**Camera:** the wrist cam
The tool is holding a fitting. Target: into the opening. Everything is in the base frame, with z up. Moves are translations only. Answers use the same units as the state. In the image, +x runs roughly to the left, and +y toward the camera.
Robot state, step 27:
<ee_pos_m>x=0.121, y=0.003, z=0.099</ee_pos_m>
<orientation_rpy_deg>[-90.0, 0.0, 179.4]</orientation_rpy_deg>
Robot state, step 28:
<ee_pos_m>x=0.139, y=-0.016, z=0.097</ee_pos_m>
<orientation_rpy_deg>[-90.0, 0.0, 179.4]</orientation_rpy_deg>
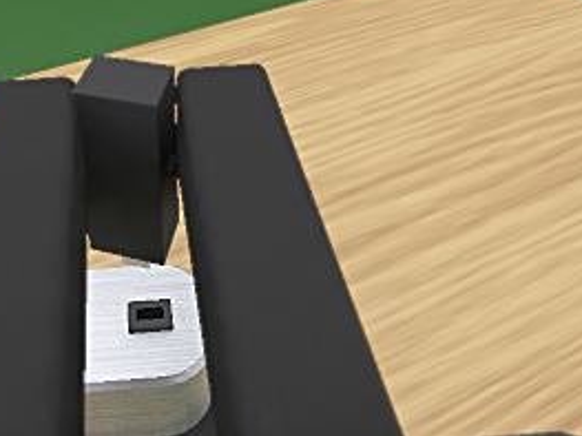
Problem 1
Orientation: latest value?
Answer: [-90.0, 0.0, 179.4]
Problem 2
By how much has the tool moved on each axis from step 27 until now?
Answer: x=0.018, y=-0.019, z=-0.002
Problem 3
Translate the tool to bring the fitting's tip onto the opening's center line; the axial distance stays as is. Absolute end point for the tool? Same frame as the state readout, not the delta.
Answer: x=0.137, y=-0.022, z=0.097
